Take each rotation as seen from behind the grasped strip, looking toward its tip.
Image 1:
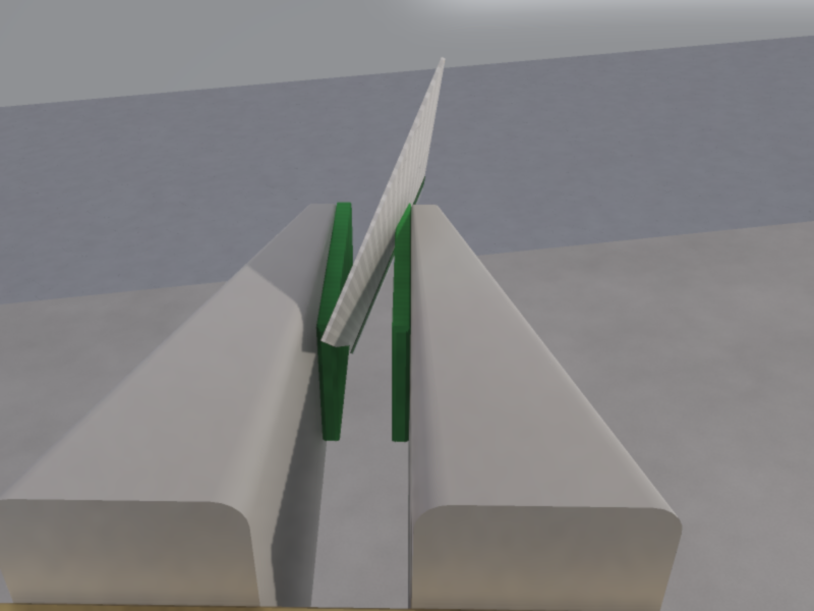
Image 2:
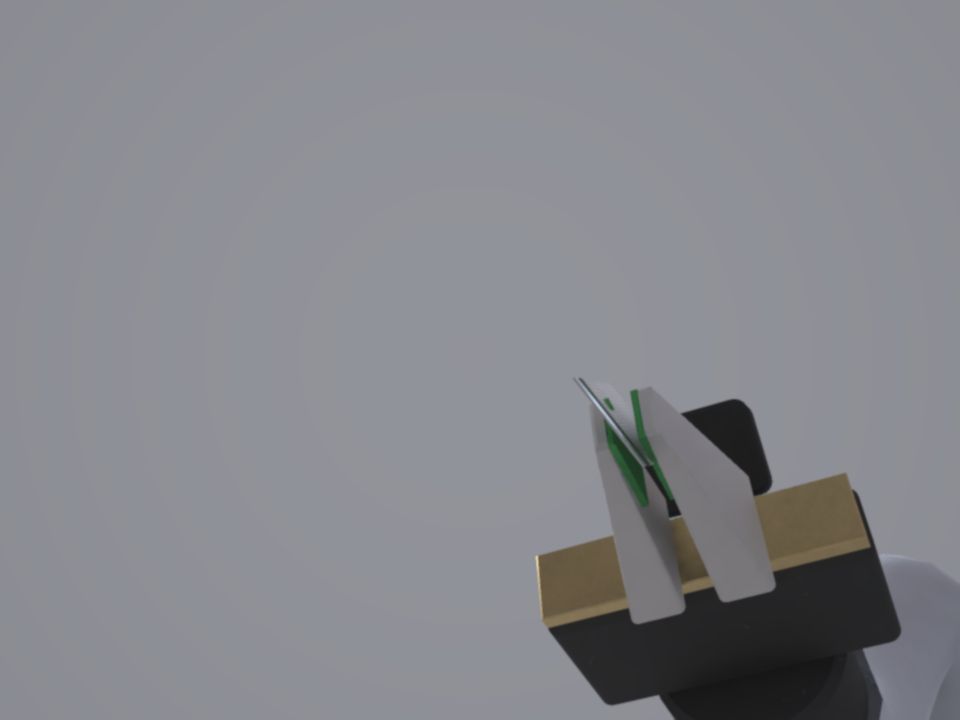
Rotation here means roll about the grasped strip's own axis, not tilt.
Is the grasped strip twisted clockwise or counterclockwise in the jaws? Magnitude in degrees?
22° clockwise
